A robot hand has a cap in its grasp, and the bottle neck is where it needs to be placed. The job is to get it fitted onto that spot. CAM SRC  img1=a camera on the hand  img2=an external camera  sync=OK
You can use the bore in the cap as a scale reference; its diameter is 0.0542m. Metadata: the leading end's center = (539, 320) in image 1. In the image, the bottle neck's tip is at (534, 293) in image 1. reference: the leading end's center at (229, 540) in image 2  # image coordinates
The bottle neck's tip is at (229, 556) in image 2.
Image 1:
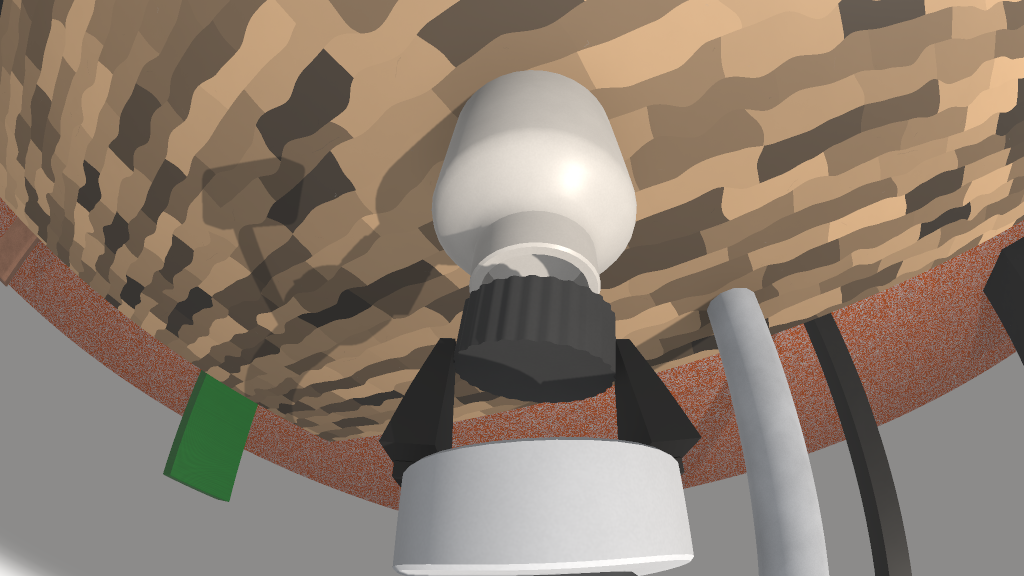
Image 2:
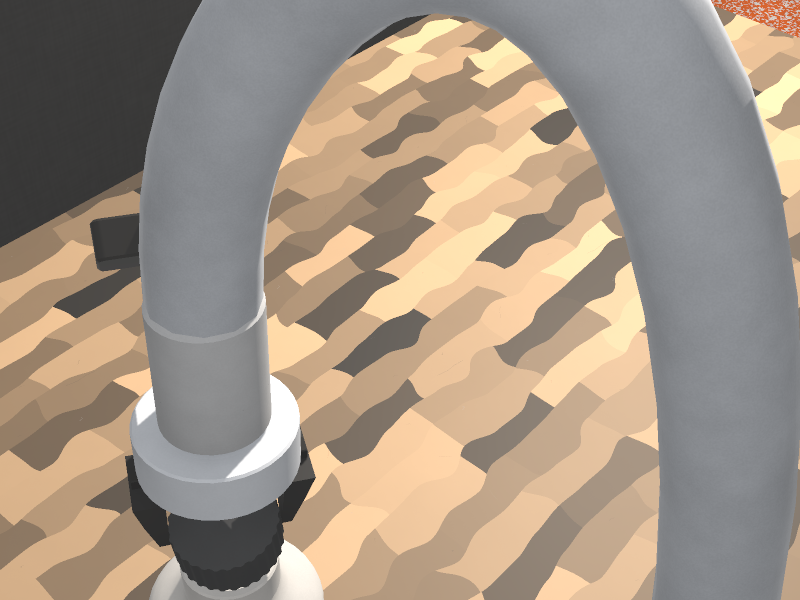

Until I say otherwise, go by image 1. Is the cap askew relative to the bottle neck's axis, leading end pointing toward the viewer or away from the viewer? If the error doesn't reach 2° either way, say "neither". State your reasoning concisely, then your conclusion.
Leading end at (539, 320)
20 mm back along its center line: (534, 368)
If it were straight, that would be at (539, 365)
The difference has a component of 3.6 px away from the viewer
At about 1.43 px/mm, that's 3.6 / 1.43 = 2.5 mm
Its tail end leans asin(2.5 / 20) = 7° that way, so its leading end points toward the viewer
Final answer: Toward

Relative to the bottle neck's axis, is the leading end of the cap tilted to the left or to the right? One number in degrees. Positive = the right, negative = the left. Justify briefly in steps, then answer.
Leading end at (539, 320)
20 mm back along its center line: (534, 368)
If it were straight, that would be at (539, 365)
The difference has a component of 5.1 px to the left
At about 2.82 px/mm, that's 5.1 / 2.82 = 1.8 mm
Its tail end leans asin(1.8 / 20) = 5° that way, so its leading end points to the right
Final answer: 5
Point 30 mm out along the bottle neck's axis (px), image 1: (535, 357)
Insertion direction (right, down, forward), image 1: [0.03, -0.75, 0.66]
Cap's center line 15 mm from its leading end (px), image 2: (225, 526)
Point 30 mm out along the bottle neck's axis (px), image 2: (224, 522)
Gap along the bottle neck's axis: 13.5 mm
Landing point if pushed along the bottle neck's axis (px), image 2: (231, 555)
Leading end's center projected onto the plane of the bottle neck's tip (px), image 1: (538, 293)

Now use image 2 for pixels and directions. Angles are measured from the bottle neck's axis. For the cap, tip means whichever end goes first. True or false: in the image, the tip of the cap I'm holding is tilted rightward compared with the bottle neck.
True

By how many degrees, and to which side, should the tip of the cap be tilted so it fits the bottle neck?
4° to the left
